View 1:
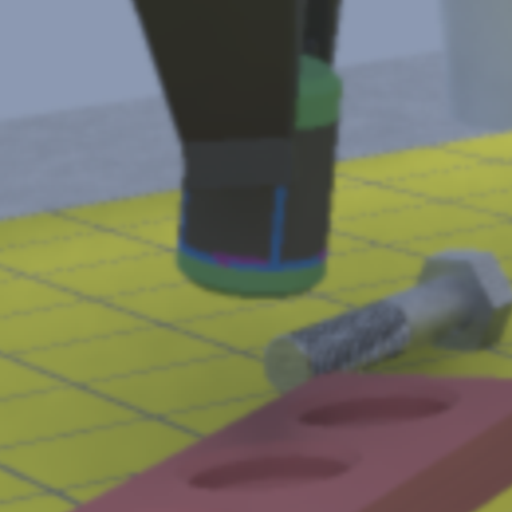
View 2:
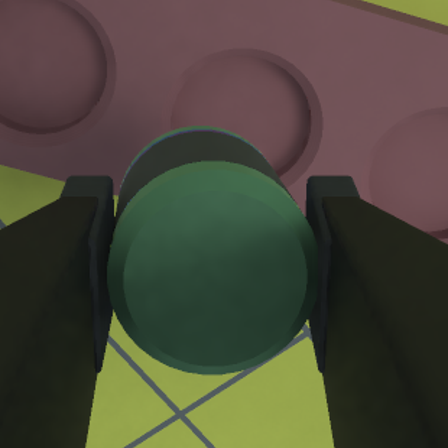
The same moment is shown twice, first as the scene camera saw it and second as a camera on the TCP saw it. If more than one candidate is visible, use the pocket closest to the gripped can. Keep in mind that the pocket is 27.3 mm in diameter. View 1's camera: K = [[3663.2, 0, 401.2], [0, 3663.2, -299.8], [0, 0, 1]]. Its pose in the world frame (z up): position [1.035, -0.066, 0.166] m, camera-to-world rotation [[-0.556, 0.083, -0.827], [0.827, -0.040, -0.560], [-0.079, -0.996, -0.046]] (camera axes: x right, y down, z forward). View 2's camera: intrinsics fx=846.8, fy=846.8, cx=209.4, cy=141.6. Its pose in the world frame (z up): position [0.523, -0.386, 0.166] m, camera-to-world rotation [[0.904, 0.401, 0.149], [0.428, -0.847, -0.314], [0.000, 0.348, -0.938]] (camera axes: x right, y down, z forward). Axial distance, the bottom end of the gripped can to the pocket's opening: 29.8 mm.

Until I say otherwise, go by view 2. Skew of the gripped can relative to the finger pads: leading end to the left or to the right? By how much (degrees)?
4° left
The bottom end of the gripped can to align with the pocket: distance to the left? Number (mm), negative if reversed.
-7.9
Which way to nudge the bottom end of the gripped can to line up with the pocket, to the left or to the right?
right
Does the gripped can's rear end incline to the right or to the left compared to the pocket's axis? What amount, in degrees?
4° right
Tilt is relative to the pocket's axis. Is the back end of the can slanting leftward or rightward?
It slants rightward.
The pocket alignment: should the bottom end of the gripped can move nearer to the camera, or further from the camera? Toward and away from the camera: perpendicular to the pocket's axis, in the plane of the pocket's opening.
nearer
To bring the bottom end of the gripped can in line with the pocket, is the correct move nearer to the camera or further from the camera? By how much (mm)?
2.0 mm nearer
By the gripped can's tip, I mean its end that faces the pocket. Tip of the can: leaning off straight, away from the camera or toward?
Away
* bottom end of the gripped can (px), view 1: (249, 279)
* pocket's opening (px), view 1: (268, 465)
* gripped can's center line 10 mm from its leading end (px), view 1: (254, 222)
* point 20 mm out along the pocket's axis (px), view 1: (258, 347)
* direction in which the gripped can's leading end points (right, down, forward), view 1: [-0.09, 0.99, 0.14]
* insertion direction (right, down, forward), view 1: [0.08, 1.00, 0.05]
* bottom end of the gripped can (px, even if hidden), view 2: (198, 202)
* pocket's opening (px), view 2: (241, 127)
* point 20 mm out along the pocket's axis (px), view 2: (245, 166)
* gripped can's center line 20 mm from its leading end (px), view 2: (206, 238)
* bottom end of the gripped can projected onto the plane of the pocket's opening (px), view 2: (200, 138)
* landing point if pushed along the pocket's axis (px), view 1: (264, 453)
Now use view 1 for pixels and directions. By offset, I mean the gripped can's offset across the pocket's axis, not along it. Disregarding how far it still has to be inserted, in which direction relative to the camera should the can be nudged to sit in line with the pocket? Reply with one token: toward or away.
toward
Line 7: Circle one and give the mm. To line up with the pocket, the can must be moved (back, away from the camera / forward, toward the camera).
Forward, toward the camera, 8.2 mm
